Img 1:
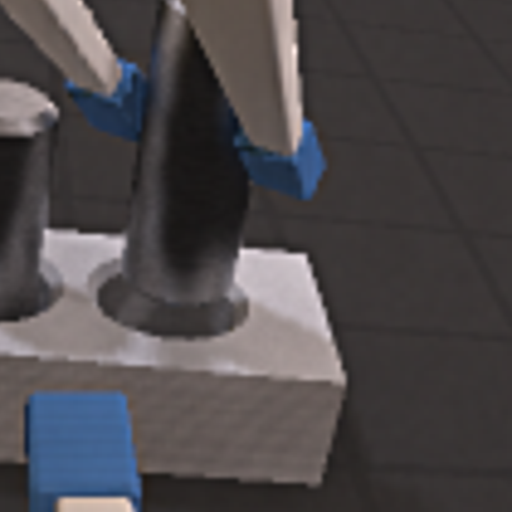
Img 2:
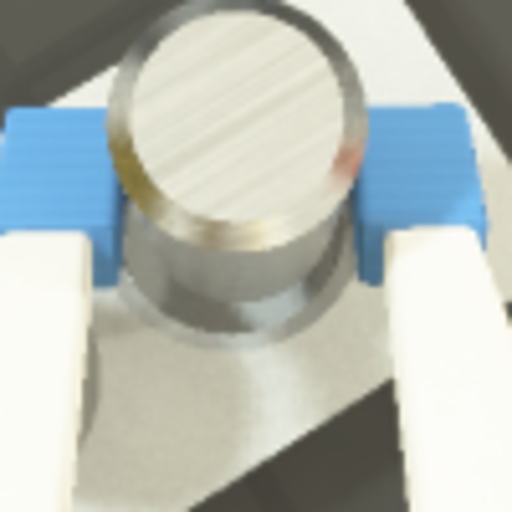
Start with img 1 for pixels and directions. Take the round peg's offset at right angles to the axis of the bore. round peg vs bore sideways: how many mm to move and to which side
0.9 mm, left
